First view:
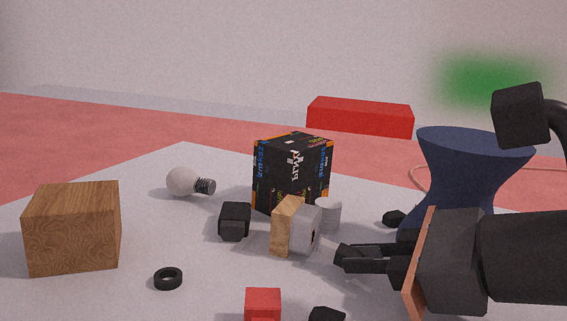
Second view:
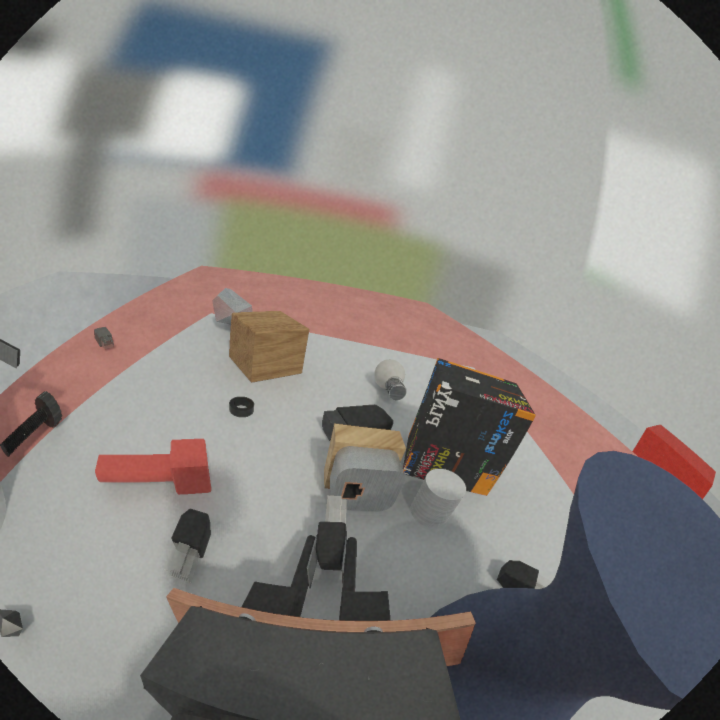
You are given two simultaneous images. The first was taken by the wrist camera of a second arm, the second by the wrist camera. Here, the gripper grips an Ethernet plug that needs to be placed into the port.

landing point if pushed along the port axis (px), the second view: [334, 490]
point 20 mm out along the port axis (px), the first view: [337, 242]
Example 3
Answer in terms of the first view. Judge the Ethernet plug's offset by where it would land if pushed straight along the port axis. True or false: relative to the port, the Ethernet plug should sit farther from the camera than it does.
True
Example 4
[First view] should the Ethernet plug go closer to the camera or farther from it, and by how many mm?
farther from the camera, 6.9 mm
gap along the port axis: 0.72 cm
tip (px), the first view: [318, 244]
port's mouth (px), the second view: [351, 491]
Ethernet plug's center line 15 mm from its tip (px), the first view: [336, 252]
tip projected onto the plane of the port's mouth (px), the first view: [309, 242]
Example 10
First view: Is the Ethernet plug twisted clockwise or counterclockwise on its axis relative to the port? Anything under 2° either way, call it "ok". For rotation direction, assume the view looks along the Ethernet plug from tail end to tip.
counterclockwise
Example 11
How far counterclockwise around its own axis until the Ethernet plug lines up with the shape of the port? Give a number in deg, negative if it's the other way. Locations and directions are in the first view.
-14.2
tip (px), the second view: [335, 501]
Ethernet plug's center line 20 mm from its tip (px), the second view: [332, 537]
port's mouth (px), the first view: [312, 236]
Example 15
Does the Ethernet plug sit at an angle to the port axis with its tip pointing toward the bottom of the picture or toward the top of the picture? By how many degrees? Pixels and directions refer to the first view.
10.1° up
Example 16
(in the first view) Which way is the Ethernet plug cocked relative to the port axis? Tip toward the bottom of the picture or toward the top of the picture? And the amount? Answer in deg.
10.1° up
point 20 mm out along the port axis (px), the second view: [354, 522]
